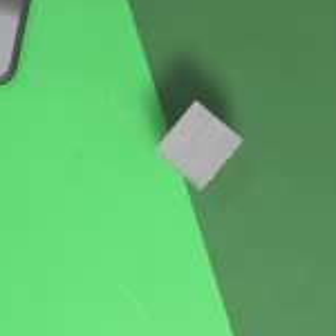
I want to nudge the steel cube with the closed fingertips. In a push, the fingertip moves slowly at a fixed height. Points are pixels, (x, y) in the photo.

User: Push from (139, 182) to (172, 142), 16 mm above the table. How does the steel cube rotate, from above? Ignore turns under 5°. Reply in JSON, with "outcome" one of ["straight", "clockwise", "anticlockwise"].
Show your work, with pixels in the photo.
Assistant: In the photo, it goes mostly up.
The center of mass is at (198, 148).
The push's line passes left of the center of mass.
Pushing up, left of the center of mass, turns it clockwise.
Answer: {"outcome": "clockwise"}
